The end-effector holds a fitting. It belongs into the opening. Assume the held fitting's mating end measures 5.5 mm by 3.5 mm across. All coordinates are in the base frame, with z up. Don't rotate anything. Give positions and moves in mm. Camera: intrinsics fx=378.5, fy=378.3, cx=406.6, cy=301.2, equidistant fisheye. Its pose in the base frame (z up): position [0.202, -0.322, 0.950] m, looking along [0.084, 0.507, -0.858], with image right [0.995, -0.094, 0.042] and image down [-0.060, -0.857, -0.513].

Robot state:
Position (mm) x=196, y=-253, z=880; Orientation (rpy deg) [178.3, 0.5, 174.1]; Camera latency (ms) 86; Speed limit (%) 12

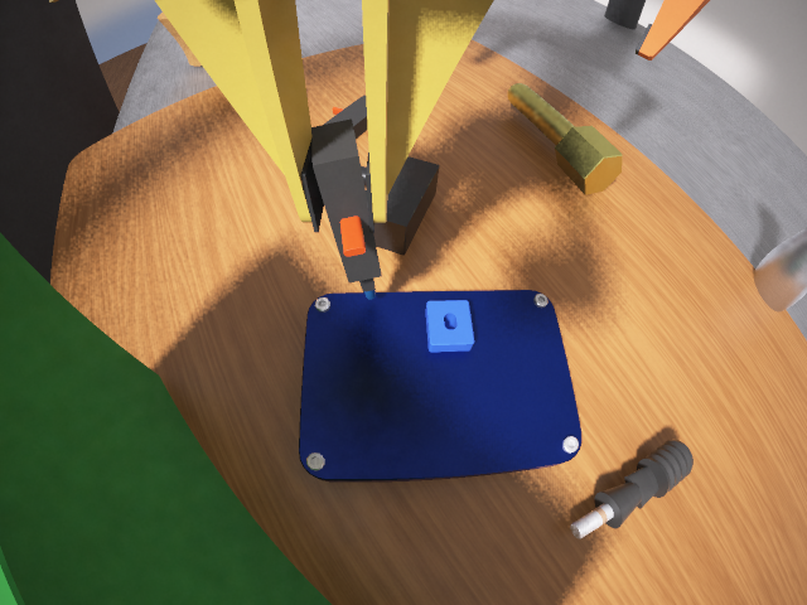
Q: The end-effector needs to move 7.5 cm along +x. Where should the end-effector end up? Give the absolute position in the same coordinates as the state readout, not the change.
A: x=271, y=-253, z=880
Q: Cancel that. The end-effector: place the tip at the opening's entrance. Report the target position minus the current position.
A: x=25, y=-12, z=0
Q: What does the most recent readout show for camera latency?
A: 86 ms
